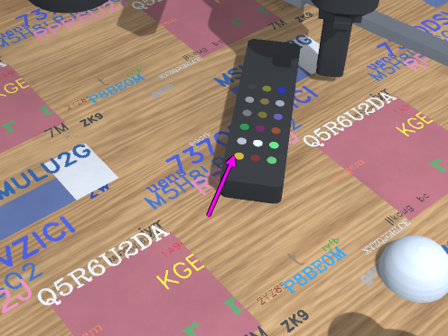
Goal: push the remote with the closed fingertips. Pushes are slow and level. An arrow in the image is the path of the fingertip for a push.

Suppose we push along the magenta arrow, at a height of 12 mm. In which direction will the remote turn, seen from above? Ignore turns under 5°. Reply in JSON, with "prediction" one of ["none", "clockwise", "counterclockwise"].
{"prediction": "none"}
